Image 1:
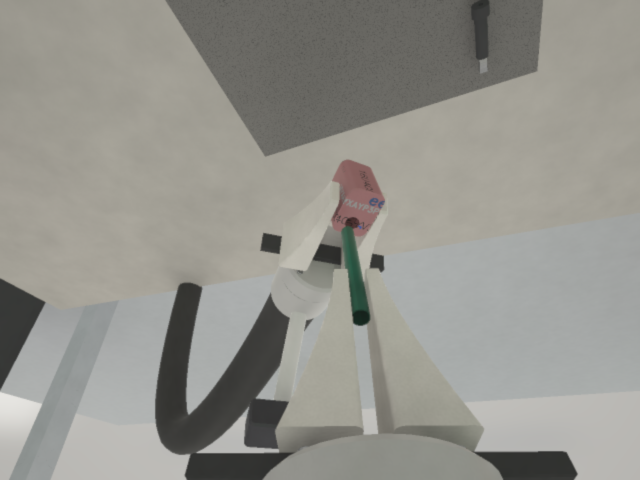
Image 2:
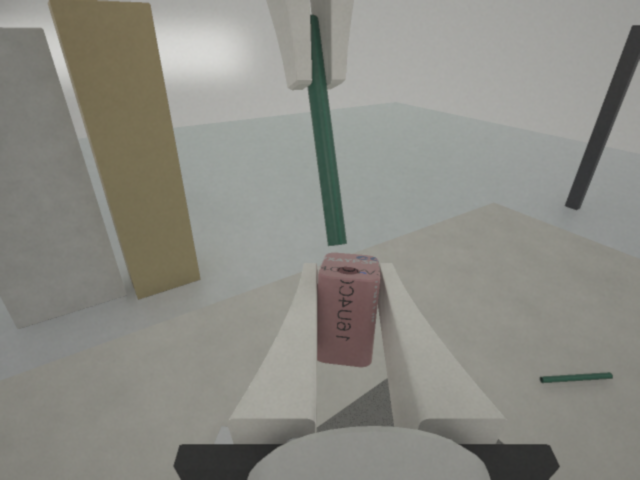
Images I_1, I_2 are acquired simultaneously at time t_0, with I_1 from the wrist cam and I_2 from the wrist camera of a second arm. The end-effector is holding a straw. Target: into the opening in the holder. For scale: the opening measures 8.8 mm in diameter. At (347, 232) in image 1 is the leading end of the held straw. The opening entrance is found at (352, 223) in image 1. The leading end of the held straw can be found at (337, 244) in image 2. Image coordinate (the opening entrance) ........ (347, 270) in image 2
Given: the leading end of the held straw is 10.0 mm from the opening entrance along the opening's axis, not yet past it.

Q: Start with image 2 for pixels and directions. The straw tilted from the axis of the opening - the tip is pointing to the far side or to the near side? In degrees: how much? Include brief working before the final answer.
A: If it were straight, the straw would be seen about 75° from end-on
It's seen about 87° from end-on
Its rear end leans 87 - 75 = 12° to the far side, so its tip points to the near side
Final answer: near side, 12°
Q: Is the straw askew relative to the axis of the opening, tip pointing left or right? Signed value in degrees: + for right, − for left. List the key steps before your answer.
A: Tip at (337, 244)
50 mm back along its center line: (320, 111)
If it were straight, that would be at (346, 103)
The difference has a component of 27.3 px left
At about 2.8 px/mm, that's 27.3 / 2.8 = 9.8 mm
Its rear end leans asin(9.8 / 50) = 11° that way, so its tip points right
Final answer: +11
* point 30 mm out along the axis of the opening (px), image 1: (361, 255)
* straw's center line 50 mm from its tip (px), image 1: (353, 273)
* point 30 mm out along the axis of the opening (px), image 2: (353, 192)
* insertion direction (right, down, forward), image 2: [-0.05, 0.97, 0.26]
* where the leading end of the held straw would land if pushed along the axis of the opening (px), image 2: (335, 270)
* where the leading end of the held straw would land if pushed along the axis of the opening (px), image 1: (344, 222)
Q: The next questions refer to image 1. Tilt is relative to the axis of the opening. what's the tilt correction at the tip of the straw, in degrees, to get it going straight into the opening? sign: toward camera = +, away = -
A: +17°
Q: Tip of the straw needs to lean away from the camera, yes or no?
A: No
